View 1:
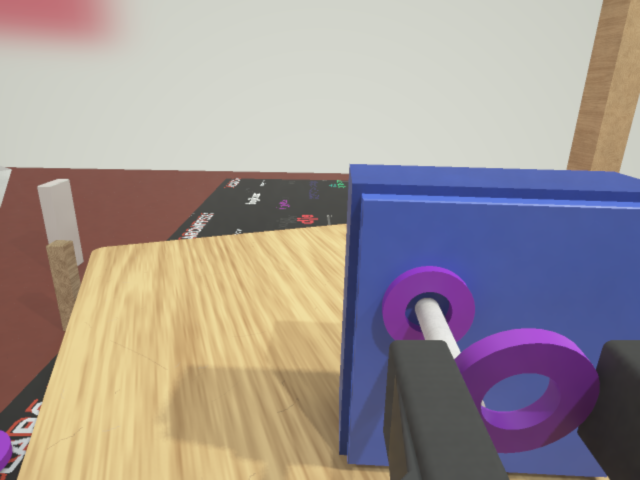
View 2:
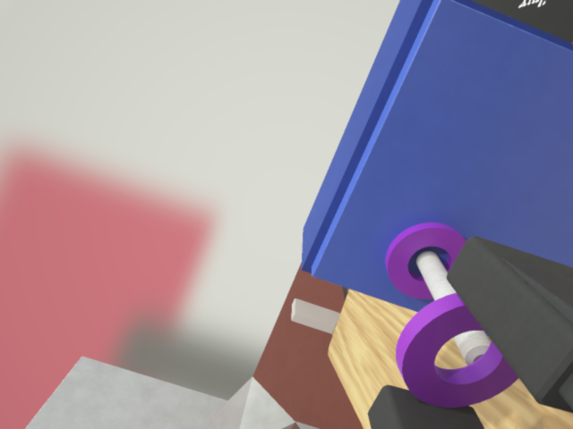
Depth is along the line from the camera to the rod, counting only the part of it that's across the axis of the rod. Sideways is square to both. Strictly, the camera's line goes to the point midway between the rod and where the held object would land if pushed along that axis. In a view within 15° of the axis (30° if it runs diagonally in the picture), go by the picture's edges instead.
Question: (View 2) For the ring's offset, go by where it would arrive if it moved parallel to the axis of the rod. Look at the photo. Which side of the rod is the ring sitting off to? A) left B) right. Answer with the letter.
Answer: A
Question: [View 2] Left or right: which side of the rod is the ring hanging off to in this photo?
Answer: left
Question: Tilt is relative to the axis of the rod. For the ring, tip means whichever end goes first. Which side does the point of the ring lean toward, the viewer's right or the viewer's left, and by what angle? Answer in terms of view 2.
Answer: The viewer's left, 6.9°
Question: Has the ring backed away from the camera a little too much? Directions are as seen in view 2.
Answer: No
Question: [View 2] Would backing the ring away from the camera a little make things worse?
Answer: No
